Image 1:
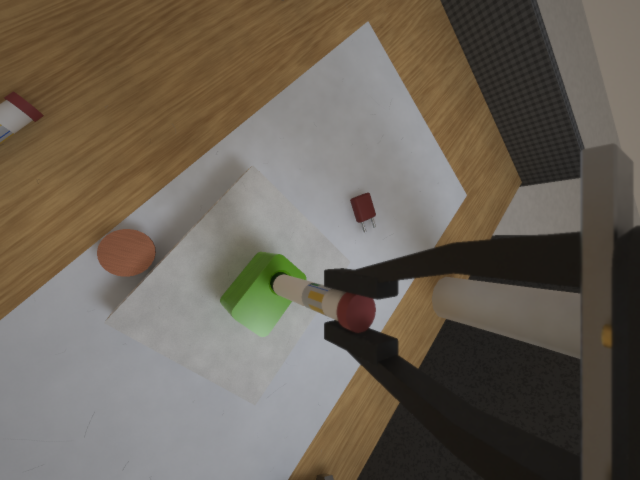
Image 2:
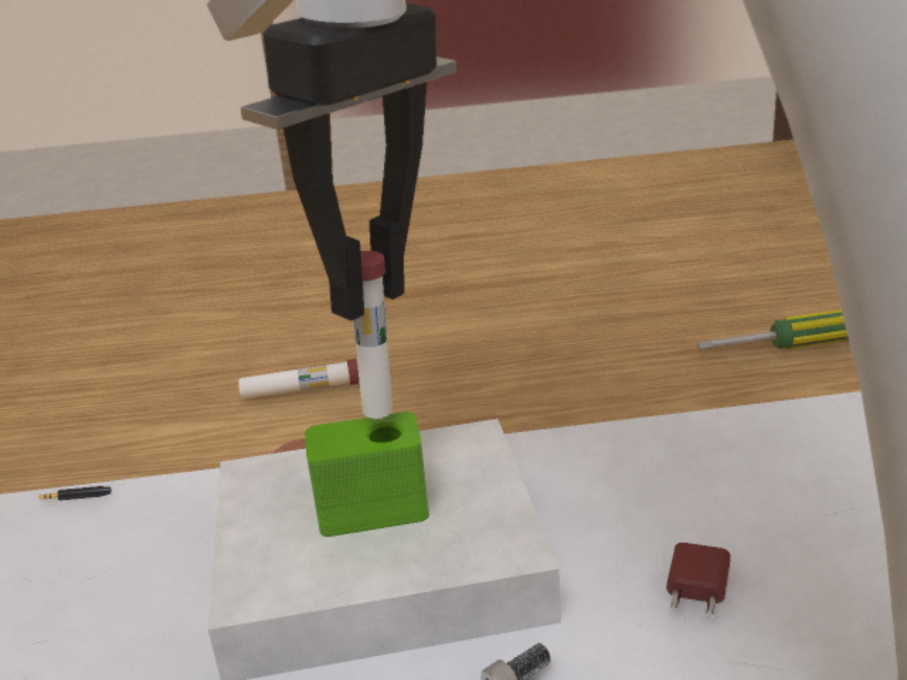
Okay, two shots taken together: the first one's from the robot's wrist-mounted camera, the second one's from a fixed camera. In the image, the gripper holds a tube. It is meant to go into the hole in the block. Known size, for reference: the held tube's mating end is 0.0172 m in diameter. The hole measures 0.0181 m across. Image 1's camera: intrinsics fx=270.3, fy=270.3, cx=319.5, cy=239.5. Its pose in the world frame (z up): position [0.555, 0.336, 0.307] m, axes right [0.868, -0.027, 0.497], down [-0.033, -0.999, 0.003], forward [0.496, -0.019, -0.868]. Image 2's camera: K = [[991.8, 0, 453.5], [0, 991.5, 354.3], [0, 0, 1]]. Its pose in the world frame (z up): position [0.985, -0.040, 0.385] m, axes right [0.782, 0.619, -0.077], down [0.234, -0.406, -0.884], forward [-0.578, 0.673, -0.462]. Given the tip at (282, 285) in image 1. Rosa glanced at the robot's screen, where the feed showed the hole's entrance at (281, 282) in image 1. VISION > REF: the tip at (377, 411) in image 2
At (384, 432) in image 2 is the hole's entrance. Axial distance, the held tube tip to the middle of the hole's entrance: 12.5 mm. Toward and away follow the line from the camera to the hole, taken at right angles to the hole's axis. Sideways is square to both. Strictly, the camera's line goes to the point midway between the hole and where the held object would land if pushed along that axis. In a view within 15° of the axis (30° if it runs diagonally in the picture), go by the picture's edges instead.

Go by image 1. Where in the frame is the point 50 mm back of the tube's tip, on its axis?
(315, 296)
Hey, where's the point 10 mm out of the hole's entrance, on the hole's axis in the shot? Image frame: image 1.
(285, 284)
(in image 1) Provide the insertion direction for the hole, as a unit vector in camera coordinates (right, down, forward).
[-0.50, 0.00, 0.87]
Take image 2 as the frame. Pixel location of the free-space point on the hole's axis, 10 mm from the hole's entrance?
(382, 417)
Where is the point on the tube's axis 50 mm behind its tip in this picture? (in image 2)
(370, 333)
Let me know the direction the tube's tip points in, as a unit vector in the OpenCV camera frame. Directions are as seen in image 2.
[0.03, 0.86, 0.51]
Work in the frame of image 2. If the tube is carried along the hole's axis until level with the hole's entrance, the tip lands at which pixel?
(380, 430)
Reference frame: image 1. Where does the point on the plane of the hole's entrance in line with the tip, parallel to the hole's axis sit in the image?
(277, 282)
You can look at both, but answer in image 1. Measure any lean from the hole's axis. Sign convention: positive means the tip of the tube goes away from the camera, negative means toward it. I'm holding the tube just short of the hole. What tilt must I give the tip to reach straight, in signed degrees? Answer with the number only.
4
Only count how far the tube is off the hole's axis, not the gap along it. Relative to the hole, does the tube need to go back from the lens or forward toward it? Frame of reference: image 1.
Back from the lens, 3.4 mm.
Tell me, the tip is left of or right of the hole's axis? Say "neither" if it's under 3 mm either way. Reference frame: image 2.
neither
